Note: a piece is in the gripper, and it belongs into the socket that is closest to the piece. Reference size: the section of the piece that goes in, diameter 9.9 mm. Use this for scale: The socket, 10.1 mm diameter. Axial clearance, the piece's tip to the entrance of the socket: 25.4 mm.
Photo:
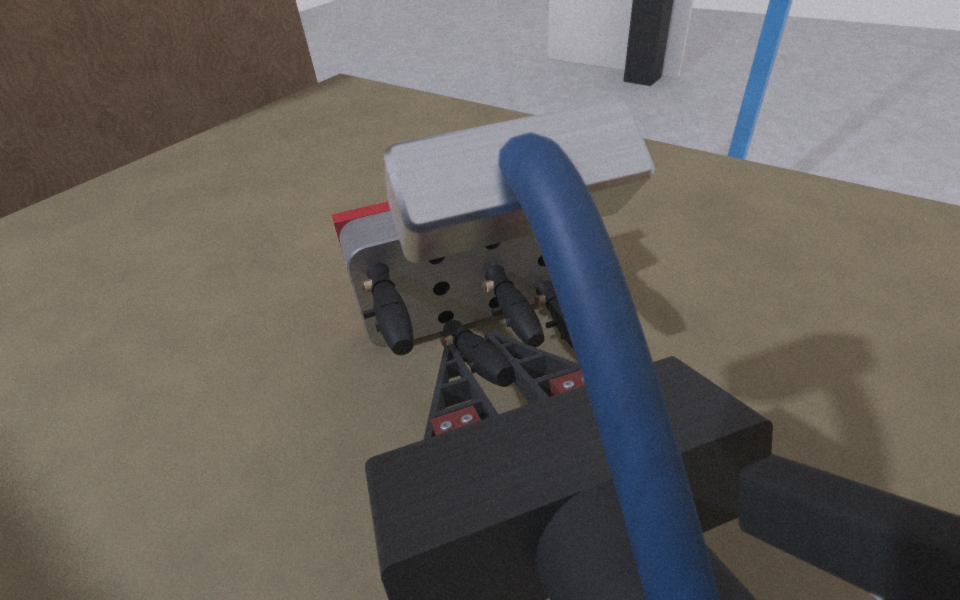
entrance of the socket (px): (441, 288)
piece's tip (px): (449, 327)
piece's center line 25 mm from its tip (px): (469, 344)
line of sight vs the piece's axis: 31°
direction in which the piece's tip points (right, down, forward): [-0.44, -0.29, 0.85]
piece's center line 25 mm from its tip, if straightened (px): (463, 359)
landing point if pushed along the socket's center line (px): (436, 298)
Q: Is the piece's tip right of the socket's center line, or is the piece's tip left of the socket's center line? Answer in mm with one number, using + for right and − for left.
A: -5.0
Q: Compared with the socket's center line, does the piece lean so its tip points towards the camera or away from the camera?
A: away
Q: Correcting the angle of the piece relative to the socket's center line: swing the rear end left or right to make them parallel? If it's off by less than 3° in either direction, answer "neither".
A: left
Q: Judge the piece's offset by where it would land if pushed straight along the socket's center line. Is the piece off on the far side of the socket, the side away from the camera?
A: Yes
